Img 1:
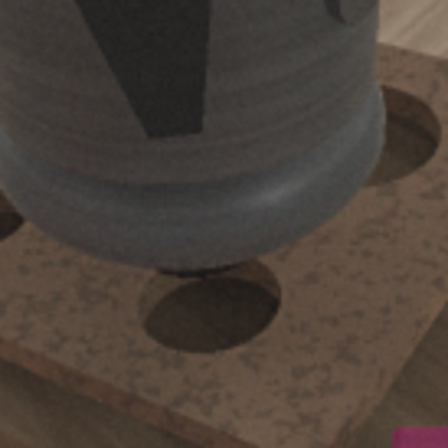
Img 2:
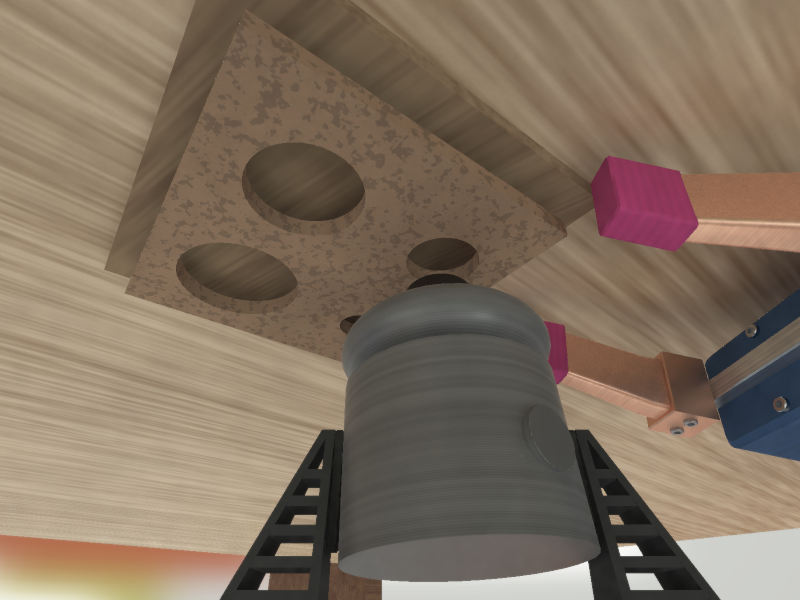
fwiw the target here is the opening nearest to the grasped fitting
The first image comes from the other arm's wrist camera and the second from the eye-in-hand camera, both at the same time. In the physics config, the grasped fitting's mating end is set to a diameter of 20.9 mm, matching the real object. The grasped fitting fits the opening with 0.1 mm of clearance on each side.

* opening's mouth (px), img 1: (208, 300)
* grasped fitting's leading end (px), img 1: (196, 231)
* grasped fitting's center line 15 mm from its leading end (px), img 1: (189, 147)
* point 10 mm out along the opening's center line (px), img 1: (199, 249)
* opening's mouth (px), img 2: (442, 262)
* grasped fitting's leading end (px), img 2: (438, 295)
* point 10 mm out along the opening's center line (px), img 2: (444, 290)
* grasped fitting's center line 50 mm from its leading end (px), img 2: (458, 481)
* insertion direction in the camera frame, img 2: [0.00, -0.82, 0.57]
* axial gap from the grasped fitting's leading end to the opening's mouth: 11.7 mm
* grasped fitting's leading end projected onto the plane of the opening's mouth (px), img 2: (436, 262)
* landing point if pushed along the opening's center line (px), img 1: (206, 291)
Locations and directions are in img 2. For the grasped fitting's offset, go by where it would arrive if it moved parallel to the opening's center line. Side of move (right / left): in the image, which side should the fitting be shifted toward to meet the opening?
Right
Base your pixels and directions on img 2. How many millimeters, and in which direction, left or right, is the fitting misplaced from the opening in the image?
1.8 mm, left
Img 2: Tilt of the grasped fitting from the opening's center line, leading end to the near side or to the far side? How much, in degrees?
far side, 3 degrees
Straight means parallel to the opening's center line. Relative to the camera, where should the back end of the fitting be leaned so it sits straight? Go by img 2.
Away from the camera
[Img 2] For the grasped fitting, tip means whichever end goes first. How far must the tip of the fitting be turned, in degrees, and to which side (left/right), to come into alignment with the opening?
2 degrees, right
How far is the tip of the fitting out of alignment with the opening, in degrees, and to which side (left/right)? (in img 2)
2 degrees, left
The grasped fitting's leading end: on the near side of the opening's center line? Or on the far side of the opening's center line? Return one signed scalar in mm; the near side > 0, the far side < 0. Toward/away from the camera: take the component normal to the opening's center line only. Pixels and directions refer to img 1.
-1.8
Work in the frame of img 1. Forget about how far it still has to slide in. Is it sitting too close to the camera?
No
